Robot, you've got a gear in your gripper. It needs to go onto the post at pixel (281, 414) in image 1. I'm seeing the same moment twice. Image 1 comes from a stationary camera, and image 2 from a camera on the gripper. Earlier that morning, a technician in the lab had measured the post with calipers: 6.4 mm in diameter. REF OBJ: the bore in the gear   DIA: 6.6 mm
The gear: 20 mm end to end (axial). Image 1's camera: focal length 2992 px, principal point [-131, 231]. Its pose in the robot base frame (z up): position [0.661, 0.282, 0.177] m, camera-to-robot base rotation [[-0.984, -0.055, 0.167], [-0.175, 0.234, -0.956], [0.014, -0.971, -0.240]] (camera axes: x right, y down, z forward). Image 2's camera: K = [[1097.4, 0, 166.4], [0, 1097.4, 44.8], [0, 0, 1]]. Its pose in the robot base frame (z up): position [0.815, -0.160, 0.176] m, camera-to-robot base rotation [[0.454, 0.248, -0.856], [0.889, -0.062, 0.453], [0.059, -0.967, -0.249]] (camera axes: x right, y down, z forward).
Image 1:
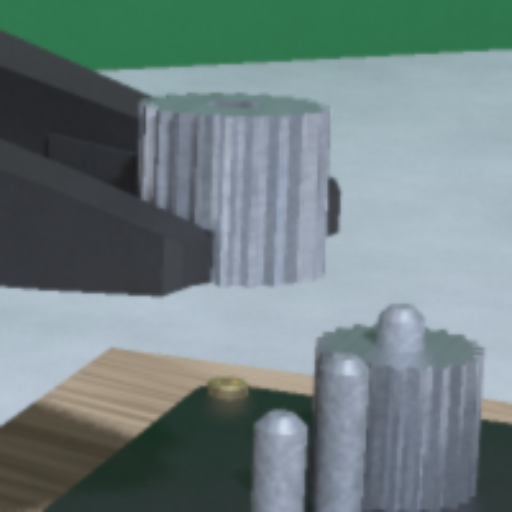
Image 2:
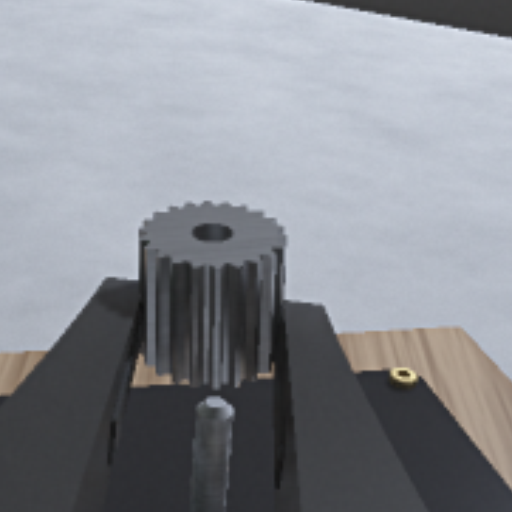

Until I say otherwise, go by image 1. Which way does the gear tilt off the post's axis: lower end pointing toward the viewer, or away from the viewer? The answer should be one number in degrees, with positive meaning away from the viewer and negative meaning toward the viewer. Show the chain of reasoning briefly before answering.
Lower end at [229, 269]
20 mm back along its center line: [235, 107]
If it were straight, that would be at [236, 109]
The difference has a component of 2.3 px away from the viewer
At about 1.64 px/mm, that's 2.3 / 1.64 = 1.4 mm
Its back end leans asin(1.4 / 20) = 4° that way, so its lower end points toward the viewer
So: -4
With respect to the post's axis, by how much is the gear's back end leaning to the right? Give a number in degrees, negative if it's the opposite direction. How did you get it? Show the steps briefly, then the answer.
Lower end at [229, 269]
20 mm back along its center line: [235, 107]
If it were straight, that would be at [236, 109]
The difference has a component of 1.5 px to the left
At about 8.29 px/mm, that's 1.5 / 8.29 = 0.2 mm
Its back end leans asin(0.2 / 20) = 1° that way, so its lower end points to the right
So: -1
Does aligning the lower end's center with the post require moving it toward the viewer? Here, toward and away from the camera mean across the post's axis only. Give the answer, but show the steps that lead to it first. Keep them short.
Image 1: lower end at [229, 269], post at [281, 414]
Image 2: lower end at [210, 346], post at [215, 402]
Let g be the gap along the axis, d the offset away from image 1's camera, and s the offset to the right in image 1
s ≈ -7.1 mm
In image 1 it looks 17.3 mm out along the axis: 0.96 g + 0.29 d = 17.3
In image 2 it looks -1.5 mm across the axis (right is positive): -0.83 d - 0.56 s = -1.5
Solving: g = 16.0 mm, d = 6.6 mm
So: yes
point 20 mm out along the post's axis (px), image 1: [289, 254]
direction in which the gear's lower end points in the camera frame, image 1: [-0.01, 0.99, 0.17]
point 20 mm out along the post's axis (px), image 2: [223, 297]
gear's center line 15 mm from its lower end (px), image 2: [211, 263]
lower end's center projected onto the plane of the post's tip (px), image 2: [203, 433]
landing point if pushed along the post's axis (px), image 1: [223, 395]
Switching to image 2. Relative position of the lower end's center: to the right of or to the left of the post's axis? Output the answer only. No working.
left
